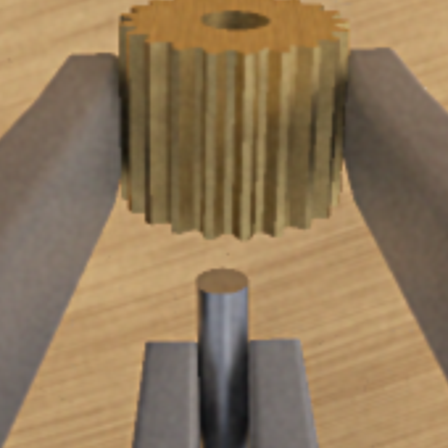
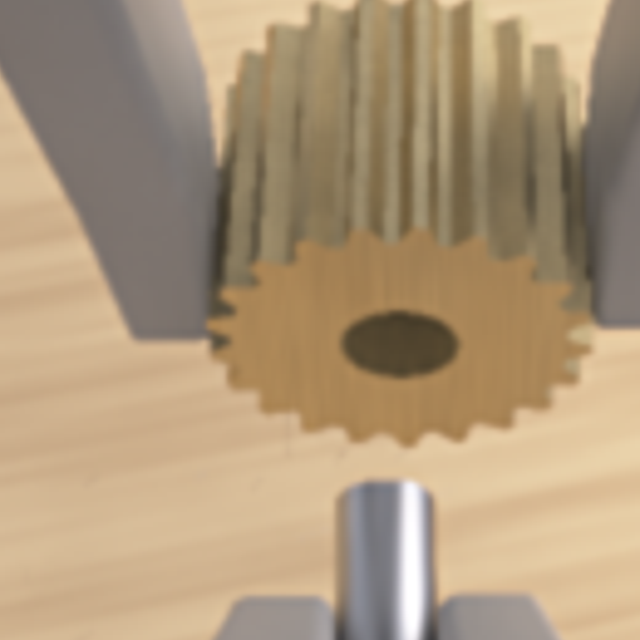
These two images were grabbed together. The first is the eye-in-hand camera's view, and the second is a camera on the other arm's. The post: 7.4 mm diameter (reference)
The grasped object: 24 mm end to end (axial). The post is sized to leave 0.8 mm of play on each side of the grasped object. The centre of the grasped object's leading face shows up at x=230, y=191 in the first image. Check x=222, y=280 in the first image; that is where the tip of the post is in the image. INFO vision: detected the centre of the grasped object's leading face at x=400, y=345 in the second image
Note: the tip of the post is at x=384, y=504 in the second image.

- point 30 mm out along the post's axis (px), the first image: x=219, y=78
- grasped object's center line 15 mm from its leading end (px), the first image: x=233, y=85
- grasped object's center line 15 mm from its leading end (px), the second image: x=402, y=191
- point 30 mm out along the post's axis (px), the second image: x=380, y=178
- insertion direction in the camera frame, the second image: [0.02, 0.88, -0.47]
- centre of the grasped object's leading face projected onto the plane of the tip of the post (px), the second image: x=402, y=504
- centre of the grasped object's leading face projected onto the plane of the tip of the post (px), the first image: x=231, y=280
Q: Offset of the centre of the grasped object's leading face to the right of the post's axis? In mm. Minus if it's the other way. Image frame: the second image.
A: 1.3
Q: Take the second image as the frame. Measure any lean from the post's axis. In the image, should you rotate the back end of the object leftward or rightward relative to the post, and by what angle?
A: Leftward, 1.6°
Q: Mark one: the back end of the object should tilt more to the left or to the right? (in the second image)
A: left
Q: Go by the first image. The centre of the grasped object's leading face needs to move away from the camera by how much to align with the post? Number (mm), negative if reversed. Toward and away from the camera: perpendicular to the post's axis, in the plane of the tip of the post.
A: -0.1
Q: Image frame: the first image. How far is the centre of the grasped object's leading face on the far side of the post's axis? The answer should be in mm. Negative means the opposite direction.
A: 0.1
